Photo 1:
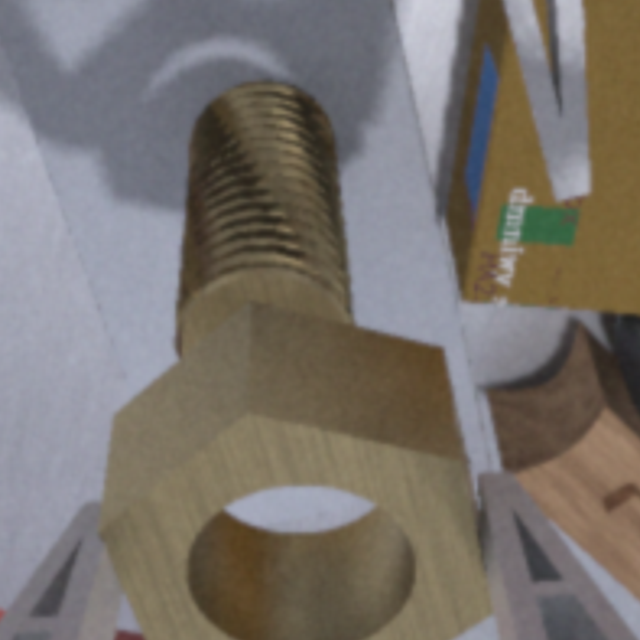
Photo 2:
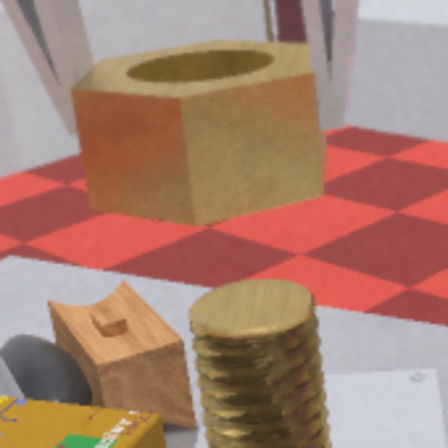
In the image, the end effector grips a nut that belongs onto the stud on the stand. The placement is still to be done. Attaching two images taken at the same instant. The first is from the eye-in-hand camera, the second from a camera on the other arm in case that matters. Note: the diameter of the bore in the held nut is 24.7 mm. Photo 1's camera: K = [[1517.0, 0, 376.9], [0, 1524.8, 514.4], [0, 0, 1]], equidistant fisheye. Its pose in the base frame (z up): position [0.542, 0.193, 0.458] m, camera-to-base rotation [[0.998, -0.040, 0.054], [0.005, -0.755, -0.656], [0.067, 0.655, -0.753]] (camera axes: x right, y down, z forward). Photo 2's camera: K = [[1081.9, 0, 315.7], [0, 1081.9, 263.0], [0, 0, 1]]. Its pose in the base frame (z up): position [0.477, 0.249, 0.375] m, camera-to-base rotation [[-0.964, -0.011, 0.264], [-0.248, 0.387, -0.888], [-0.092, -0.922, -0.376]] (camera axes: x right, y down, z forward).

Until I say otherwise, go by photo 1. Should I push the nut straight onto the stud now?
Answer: Not yet. Shift the nut 3.8 mm left and 0.6 mm away from the camera. Then slide it straight on.
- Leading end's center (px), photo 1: (298, 454)
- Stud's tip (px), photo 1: (265, 346)
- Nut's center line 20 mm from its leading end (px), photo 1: (301, 571)
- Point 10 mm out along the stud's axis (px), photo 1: (265, 392)
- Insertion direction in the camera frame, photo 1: [-0.07, -0.66, 0.75]
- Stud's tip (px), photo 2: (251, 302)
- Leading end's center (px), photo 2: (214, 182)
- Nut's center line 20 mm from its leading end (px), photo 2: (201, 67)
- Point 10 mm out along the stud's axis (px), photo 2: (245, 251)
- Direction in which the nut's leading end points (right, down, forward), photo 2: [0.08, 0.92, 0.38]
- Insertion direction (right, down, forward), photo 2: [0.09, 0.92, 0.38]
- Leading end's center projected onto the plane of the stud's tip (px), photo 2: (230, 303)
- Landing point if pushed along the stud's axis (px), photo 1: (294, 342)
